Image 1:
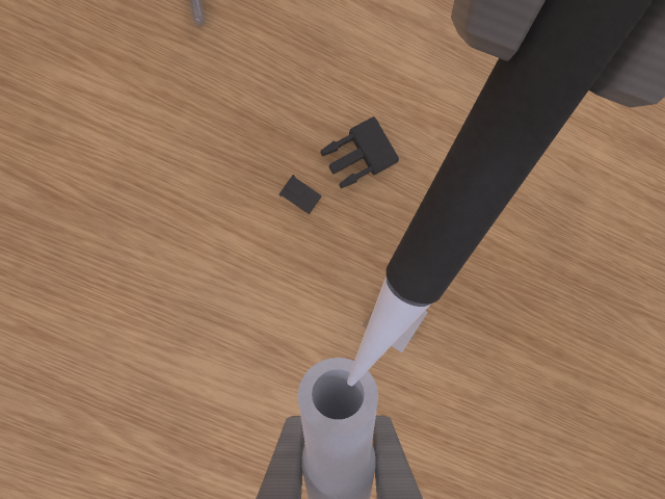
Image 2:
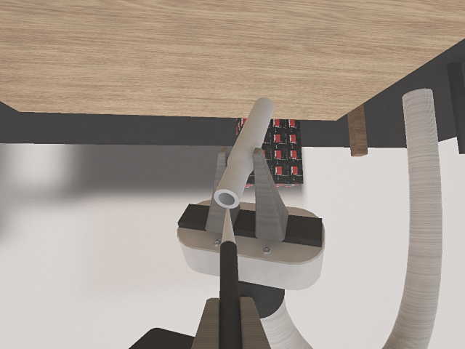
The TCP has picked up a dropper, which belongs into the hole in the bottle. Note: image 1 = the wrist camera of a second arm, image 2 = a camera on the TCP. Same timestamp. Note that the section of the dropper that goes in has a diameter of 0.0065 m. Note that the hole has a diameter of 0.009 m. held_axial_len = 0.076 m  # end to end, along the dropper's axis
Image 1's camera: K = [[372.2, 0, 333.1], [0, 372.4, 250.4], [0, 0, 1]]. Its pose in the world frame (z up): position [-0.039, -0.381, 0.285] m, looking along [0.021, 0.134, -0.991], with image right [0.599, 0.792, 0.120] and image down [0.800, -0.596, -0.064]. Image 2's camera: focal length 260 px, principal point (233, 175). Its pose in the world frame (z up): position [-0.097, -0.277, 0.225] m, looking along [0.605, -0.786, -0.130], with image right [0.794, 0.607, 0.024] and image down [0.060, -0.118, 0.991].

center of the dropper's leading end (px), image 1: (350, 382)
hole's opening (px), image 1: (338, 393)
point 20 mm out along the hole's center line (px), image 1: (337, 322)
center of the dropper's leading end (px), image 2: (227, 208)
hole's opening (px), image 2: (226, 199)
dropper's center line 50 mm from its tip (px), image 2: (229, 308)
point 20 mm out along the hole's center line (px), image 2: (214, 229)
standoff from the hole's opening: 0.6 cm
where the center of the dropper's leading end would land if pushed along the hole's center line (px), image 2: (230, 200)
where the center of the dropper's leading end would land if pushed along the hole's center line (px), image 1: (350, 398)
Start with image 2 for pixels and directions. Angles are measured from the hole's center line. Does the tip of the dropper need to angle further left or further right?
Further right
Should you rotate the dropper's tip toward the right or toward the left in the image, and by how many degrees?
Toward the right, 15°
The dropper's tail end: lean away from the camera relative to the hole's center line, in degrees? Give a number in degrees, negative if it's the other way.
-9
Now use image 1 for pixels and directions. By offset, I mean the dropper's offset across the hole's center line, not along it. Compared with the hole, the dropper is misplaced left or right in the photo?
Right
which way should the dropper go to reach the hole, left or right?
left
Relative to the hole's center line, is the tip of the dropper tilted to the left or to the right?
left
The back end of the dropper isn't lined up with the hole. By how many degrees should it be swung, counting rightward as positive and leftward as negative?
-17°
